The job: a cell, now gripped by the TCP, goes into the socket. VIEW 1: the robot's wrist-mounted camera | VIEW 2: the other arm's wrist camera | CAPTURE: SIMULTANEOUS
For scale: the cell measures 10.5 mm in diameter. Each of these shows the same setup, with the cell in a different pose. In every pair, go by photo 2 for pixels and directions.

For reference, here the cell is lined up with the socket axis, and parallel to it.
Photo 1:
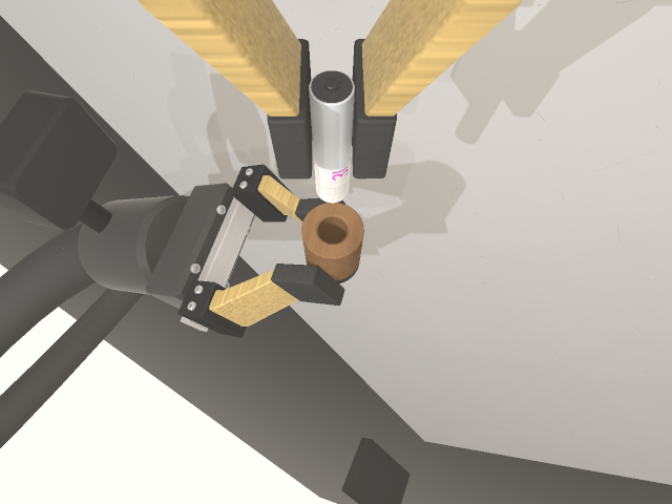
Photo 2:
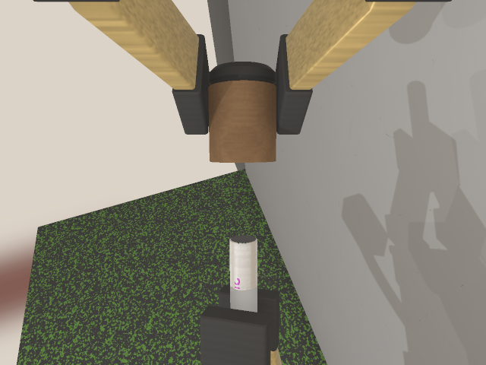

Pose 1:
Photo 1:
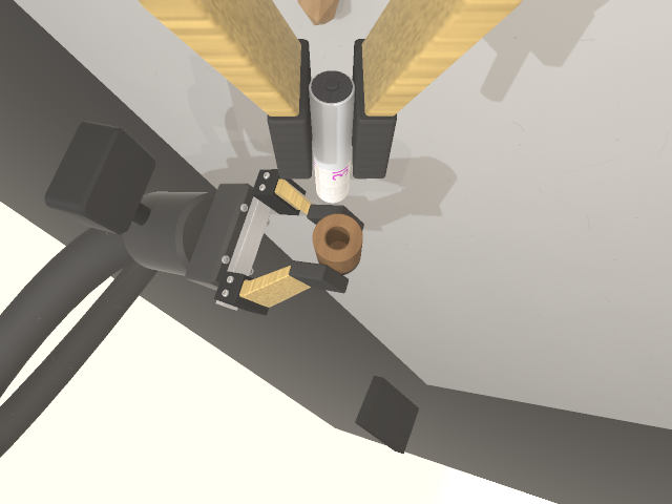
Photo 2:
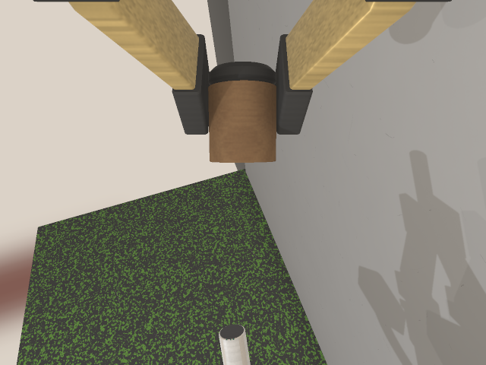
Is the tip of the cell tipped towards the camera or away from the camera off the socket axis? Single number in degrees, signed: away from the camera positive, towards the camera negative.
0
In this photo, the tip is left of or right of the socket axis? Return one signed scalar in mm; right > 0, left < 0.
-5
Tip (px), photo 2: (231, 331)
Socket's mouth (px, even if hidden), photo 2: (242, 161)
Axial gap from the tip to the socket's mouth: 67 mm
